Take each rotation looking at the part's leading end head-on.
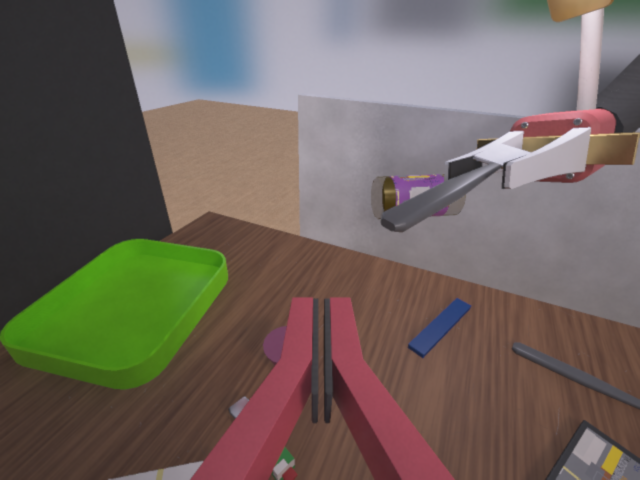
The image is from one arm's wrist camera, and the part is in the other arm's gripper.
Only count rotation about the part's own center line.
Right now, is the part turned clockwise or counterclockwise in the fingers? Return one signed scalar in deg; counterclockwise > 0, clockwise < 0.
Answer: -19
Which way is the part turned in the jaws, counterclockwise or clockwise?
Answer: Clockwise
